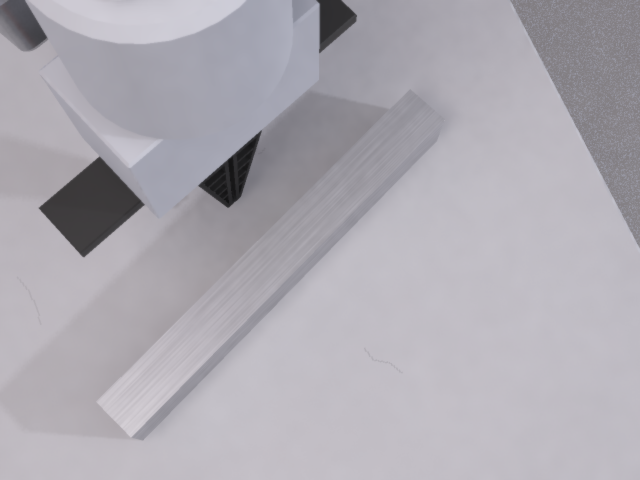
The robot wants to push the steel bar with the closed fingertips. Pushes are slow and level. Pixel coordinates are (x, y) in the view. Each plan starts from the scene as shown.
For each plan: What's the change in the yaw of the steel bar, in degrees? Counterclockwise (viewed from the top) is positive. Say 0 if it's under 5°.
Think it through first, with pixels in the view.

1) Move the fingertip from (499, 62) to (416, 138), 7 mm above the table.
Center of mass: (278, 262)
The line of the push goes through the center of mass.
That leaves almost no lever to turn it.
Answer: 0

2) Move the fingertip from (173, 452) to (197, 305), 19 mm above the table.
Center of mass: (278, 262)
Looking along the push, its line passes 32 mm left of the center of mass.
Pushing on the left turns it clockwise.
Answer: -15

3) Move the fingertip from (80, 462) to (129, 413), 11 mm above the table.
Center of mass: (278, 262)
The line of the push goes through the center of mass.
That leaves almost no lever to turn it.
Answer: 0

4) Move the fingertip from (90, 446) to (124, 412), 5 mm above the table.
Center of mass: (278, 262)
Looking along the push, its line passes 3 mm left of the center of mass.
That leaves almost no lever to turn it.
Answer: 0
